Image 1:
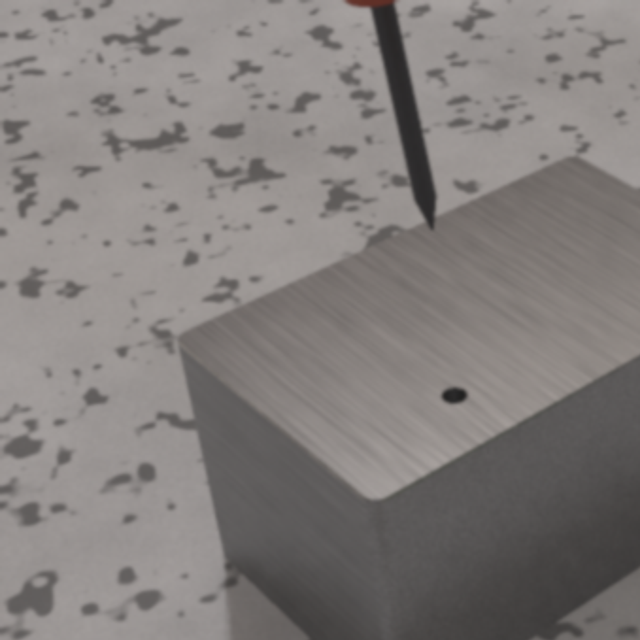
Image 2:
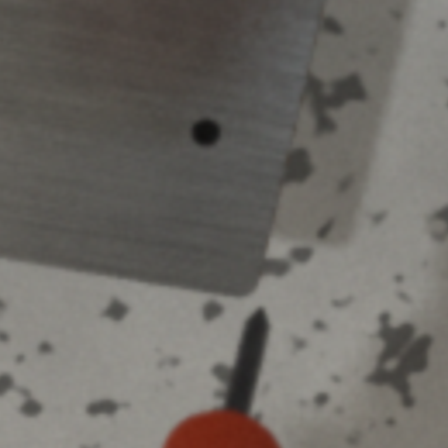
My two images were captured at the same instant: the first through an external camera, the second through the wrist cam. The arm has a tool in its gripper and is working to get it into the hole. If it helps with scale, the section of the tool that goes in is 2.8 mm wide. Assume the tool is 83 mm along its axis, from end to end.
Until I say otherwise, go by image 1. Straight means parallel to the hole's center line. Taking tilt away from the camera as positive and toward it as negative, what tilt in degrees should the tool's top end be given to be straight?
-7.1°
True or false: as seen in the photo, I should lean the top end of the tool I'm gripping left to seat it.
False
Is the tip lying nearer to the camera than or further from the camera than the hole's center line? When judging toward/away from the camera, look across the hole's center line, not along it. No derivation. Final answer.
nearer
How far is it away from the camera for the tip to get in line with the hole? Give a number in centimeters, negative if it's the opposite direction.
0.8
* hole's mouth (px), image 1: [454, 395]
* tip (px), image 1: [432, 229]
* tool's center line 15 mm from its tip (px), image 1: [406, 112]
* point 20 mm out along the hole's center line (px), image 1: [445, 275]
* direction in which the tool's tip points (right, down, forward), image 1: [0.14, 0.82, 0.56]
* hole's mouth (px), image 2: [205, 133]
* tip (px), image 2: [261, 307]
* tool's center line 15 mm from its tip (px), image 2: [244, 377]
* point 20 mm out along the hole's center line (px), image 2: [212, 201]
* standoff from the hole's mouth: 3.2 cm
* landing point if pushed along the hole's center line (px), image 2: [244, 184]
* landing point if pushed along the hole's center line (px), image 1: [448, 434]
